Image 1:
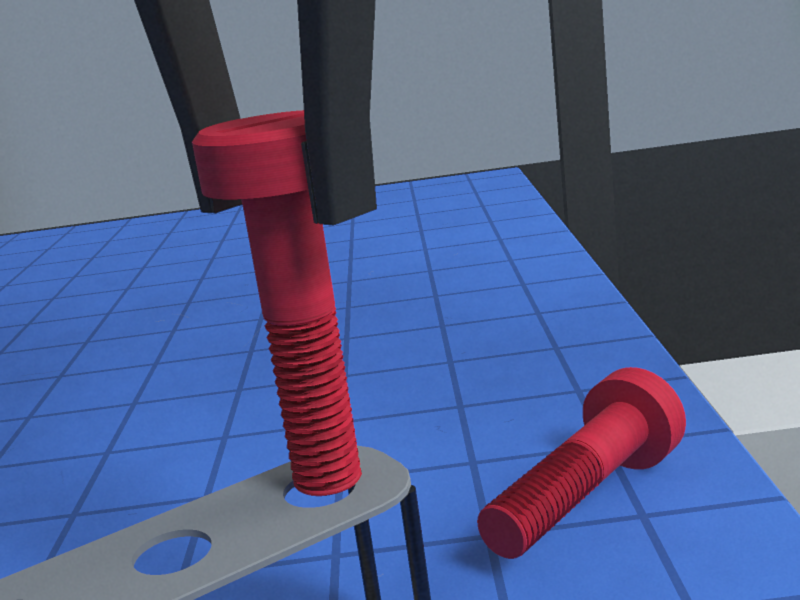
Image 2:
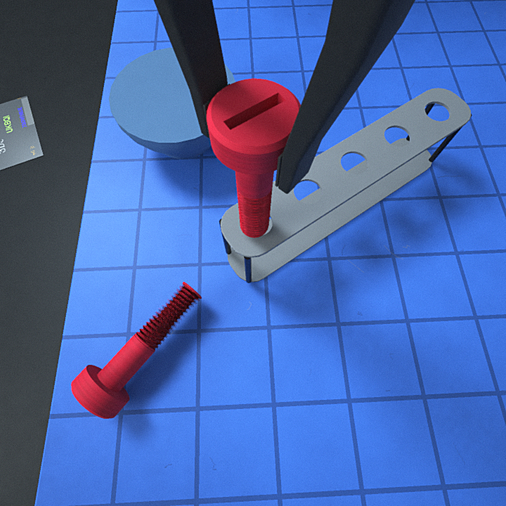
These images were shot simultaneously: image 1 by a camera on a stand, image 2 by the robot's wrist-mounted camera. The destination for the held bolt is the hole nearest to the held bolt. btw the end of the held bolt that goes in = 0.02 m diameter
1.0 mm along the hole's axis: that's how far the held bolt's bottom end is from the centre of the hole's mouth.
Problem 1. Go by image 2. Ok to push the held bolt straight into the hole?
No. Move the held bolt 2.3 mm right and 2.6 mm to the far side. Then guide it straight in.

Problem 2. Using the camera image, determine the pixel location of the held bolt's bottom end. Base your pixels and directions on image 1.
[327, 479]

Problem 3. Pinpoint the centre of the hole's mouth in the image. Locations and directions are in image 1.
[319, 488]

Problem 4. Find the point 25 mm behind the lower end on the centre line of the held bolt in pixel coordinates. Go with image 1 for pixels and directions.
[314, 398]

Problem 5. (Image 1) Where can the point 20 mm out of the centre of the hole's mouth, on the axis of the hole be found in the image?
[308, 423]

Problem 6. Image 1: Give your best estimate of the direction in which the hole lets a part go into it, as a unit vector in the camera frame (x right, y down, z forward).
[0.13, 0.94, 0.32]

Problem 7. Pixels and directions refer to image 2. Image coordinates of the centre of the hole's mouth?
[257, 222]

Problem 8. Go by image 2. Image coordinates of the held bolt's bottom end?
[254, 225]

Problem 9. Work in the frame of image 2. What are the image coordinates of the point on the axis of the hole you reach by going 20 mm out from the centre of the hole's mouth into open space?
[258, 208]

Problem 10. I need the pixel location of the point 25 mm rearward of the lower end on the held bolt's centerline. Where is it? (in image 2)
[254, 207]

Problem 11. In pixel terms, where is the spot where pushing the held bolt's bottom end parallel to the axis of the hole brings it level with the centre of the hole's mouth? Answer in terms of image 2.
[254, 225]

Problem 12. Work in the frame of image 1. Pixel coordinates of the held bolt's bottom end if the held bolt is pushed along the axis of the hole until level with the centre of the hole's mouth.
[328, 482]

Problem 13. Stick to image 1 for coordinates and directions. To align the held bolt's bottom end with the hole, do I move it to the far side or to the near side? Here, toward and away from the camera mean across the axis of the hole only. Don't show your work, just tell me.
Near side

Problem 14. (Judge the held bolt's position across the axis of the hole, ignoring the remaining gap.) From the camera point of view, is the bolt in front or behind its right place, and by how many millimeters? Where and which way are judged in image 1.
Behind, 2.2 mm
